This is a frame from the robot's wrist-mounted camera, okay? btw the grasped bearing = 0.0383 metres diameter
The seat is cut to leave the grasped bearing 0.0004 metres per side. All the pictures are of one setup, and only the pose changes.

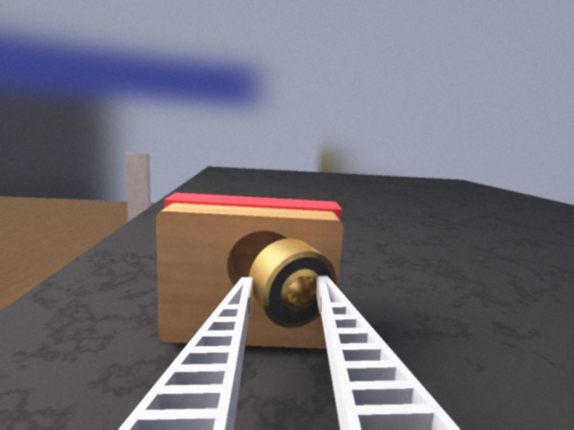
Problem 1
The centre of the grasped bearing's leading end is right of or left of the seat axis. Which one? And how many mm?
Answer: 10.4 mm right
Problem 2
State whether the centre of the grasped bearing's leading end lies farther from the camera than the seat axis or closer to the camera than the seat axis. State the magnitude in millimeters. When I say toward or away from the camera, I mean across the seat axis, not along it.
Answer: 0.8 mm farther
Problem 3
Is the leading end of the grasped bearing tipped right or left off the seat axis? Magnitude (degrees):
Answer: 25.0° left
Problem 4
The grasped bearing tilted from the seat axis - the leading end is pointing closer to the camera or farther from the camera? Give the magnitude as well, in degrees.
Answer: 2.1° closer
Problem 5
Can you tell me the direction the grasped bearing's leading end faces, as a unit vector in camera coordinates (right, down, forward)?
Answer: [-0.44, -0.25, 0.86]

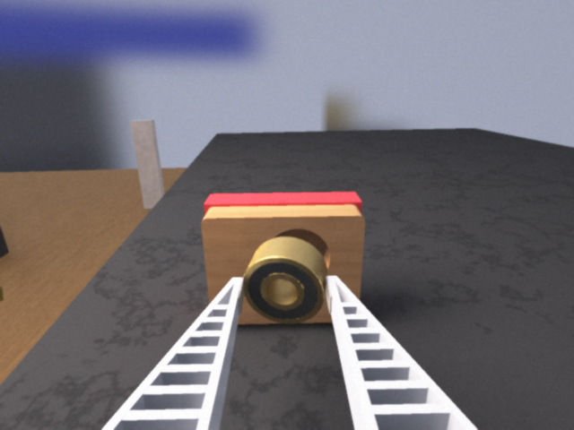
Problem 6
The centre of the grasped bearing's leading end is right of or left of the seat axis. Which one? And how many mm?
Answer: 4.8 mm left
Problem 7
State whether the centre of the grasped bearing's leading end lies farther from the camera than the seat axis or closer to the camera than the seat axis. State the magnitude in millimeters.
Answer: 11.3 mm closer
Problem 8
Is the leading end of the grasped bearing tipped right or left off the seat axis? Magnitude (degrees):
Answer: 12.4° right
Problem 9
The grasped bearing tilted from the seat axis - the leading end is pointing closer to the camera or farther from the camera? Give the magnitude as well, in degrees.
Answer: 5.4° closer
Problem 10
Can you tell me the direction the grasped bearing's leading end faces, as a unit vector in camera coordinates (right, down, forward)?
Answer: [0.19, -0.44, 0.88]

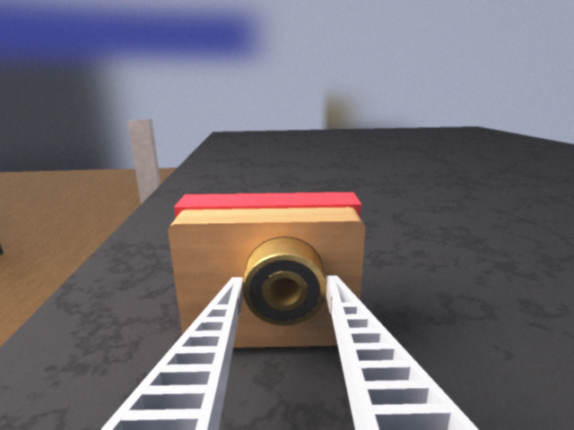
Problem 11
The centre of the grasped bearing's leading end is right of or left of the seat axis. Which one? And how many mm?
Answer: 0.0 mm
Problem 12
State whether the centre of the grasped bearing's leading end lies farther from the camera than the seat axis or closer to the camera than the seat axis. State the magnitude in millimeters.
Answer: 0.0 mm
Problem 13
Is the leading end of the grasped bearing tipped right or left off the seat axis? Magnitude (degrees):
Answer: 0.0°
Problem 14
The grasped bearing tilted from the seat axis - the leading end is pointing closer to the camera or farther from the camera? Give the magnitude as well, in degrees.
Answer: 0.0°
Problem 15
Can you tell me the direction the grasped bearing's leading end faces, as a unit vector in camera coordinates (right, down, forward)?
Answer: [-0.02, -0.35, 0.94]

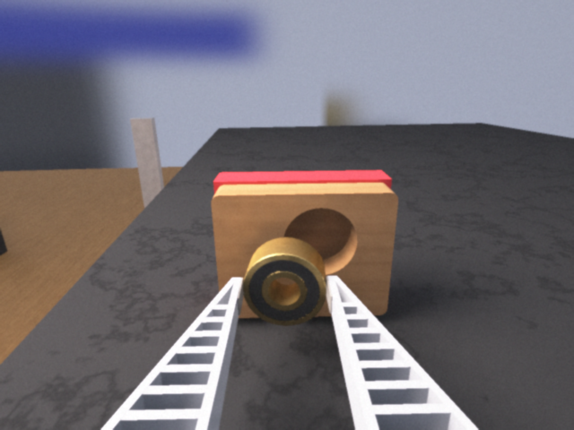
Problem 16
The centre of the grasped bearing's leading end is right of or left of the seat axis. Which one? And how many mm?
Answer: 18.8 mm left
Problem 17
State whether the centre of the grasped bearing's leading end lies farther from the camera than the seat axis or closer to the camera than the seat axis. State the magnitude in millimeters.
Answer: 7.7 mm farther
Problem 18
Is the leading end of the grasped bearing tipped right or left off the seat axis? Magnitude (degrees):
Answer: 5.2° right
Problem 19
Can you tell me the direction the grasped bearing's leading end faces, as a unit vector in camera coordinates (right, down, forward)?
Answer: [0.07, -0.35, 0.93]

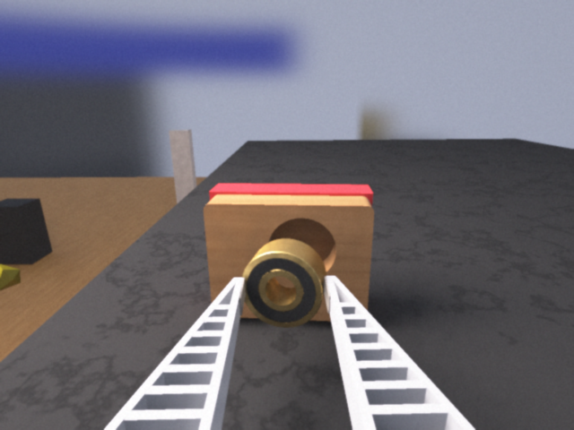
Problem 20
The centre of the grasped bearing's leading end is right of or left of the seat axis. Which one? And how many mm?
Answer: 5.2 mm left
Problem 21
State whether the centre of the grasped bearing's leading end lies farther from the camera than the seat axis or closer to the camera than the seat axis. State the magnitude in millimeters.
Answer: 2.4 mm farther
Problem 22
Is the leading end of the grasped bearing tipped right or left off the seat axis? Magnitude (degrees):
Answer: 7.7° right
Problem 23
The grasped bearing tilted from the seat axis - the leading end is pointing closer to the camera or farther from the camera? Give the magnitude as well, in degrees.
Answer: 1.8° farther
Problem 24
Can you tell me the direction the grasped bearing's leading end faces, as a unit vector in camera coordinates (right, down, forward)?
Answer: [0.21, -0.26, 0.94]

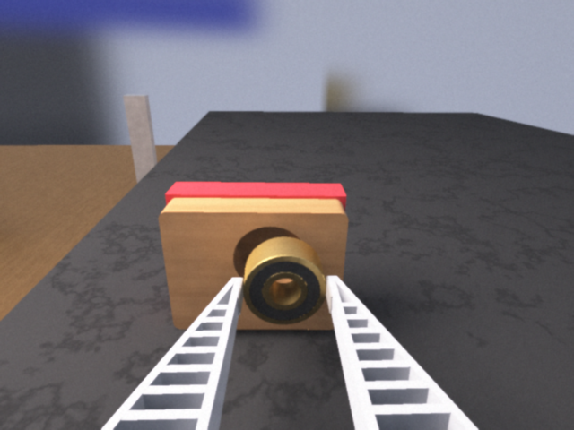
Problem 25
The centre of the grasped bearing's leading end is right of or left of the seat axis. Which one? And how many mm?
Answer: 7.0 mm right
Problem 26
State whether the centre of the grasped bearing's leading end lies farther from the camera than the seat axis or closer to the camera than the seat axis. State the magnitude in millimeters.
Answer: 0.5 mm farther
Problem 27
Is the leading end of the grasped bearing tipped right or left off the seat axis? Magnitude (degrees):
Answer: 1.5° left
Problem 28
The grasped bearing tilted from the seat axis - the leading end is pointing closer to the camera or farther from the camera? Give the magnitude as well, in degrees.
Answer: 0.1° farther
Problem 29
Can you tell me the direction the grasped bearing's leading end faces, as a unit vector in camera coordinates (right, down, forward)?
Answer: [-0.04, -0.40, 0.92]
